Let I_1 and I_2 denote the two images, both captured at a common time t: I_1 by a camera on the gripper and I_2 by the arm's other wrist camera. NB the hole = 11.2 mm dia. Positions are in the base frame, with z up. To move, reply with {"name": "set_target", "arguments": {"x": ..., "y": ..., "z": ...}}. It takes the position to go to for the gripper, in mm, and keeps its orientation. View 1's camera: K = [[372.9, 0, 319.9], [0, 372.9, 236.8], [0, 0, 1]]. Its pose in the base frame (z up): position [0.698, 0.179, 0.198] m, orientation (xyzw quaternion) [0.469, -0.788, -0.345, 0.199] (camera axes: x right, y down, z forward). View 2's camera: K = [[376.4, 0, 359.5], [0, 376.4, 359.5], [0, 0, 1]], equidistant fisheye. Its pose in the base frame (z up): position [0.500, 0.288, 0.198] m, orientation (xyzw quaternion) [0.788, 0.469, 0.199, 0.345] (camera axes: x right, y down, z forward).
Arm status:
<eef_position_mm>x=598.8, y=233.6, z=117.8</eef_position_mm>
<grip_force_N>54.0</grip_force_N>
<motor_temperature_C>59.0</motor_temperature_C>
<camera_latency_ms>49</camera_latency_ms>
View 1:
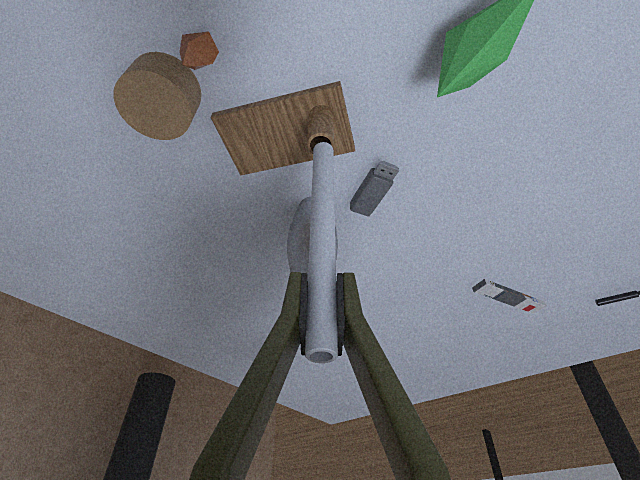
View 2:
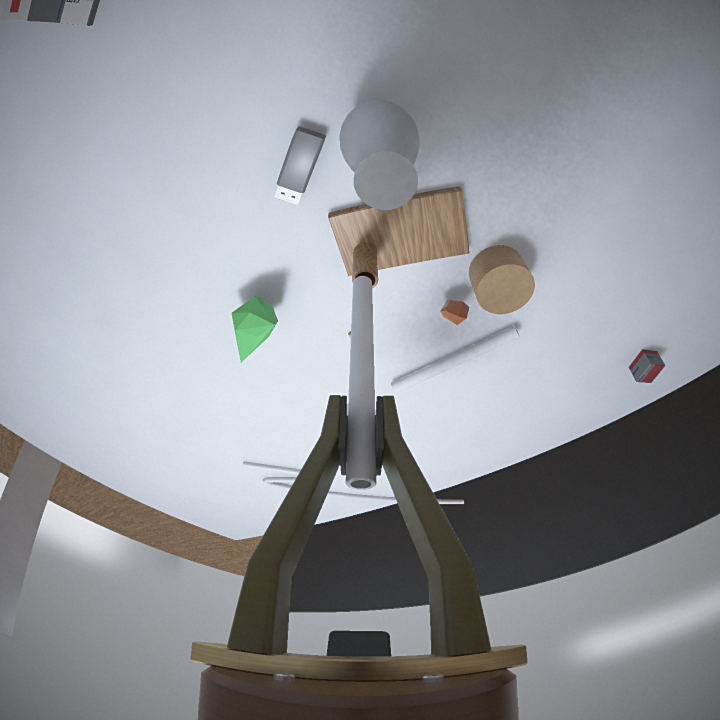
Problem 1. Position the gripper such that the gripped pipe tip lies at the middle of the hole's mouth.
{"name": "set_target", "arguments": {"x": 600.0, "y": 234.6, "z": 113.6}}
